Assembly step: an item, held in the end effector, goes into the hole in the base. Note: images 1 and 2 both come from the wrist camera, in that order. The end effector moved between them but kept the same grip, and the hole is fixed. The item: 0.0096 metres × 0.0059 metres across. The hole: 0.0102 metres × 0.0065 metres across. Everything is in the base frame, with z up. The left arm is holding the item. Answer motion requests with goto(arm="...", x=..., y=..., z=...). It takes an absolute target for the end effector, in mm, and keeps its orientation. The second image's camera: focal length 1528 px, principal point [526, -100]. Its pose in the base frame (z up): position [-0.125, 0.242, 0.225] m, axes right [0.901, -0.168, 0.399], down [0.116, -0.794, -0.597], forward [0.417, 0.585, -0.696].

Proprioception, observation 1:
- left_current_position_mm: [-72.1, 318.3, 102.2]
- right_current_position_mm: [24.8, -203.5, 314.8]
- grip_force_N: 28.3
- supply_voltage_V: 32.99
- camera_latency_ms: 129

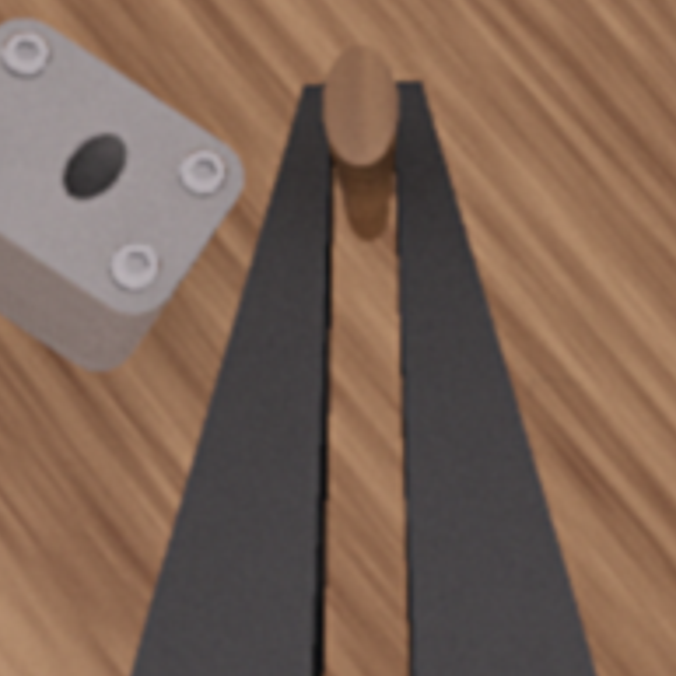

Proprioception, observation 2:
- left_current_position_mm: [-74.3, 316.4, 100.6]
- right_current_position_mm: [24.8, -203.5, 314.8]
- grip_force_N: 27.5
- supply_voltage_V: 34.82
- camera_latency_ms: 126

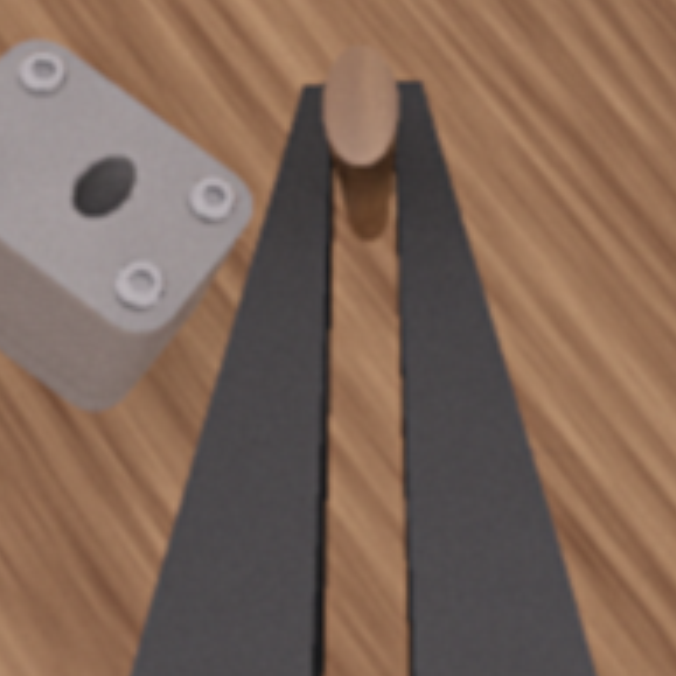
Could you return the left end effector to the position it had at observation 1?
goto(arm="left", x=-72.1, y=318.3, z=102.2)
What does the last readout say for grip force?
27.5 N
